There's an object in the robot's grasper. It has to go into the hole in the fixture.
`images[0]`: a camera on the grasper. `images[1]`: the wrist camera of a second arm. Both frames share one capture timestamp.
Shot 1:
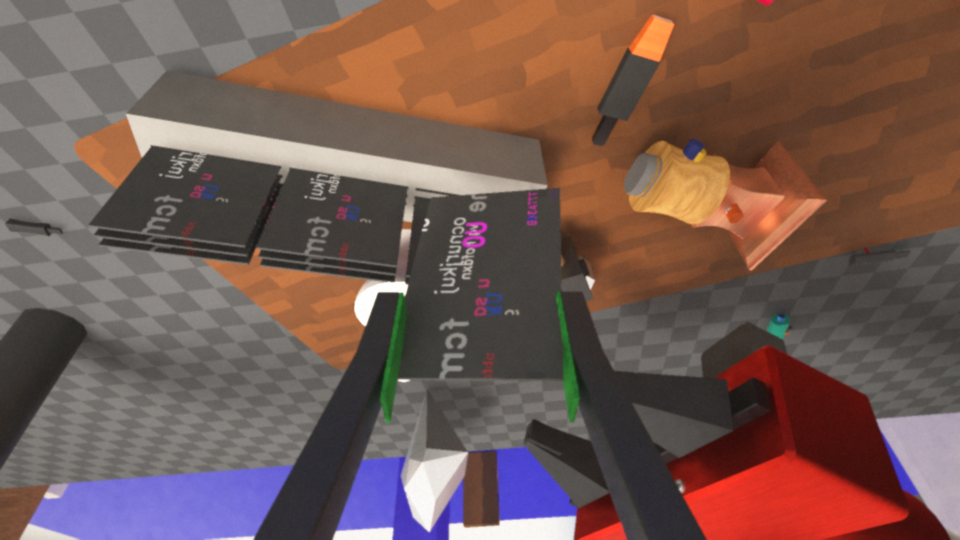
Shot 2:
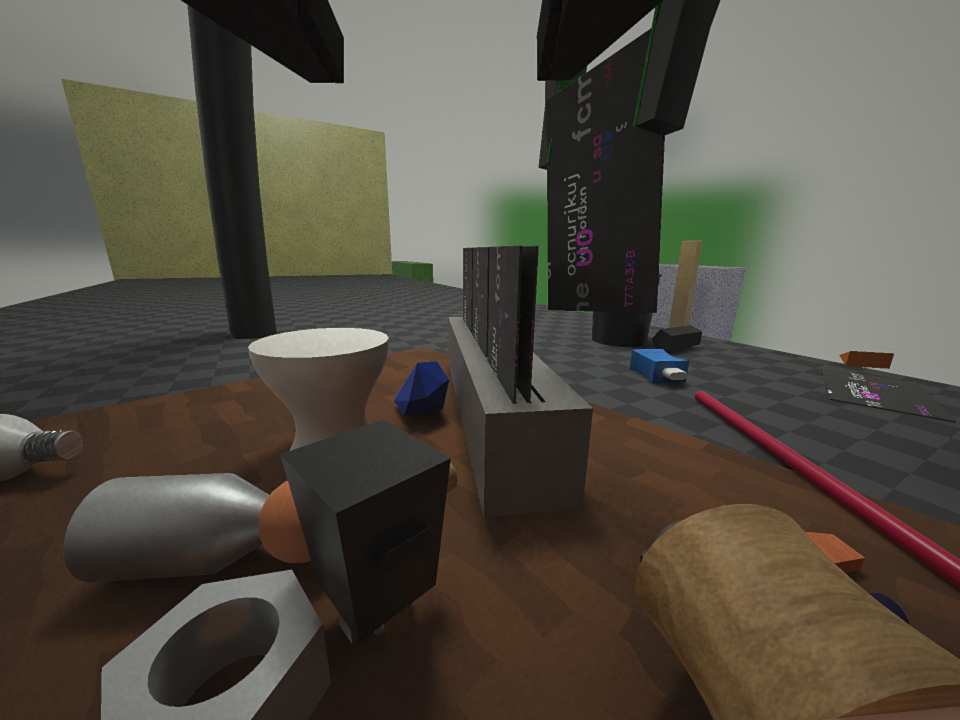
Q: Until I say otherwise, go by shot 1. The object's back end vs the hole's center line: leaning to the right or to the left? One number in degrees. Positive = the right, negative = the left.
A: -6.8
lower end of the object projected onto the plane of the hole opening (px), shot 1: [491, 154]
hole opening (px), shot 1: [471, 198]
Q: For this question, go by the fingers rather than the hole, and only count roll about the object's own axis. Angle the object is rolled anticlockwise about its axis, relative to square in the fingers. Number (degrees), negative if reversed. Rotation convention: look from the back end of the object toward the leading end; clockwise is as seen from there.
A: 10.1
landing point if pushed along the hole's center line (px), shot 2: [587, 377]
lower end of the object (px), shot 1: [493, 193]
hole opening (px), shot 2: [523, 377]
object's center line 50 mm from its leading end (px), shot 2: [596, 175]
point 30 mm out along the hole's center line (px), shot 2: [527, 304]
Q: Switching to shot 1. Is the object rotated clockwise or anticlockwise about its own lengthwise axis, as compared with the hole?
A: anticlockwise
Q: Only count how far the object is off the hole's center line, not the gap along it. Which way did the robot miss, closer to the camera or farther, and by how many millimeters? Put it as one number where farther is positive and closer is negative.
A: -24.6 mm
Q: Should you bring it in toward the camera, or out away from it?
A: Out away from it
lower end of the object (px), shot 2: [594, 311]
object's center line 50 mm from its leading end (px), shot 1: [481, 285]
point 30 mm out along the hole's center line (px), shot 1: [471, 240]
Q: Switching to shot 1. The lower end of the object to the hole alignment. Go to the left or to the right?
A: left
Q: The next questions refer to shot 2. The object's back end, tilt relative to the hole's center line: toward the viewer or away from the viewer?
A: away
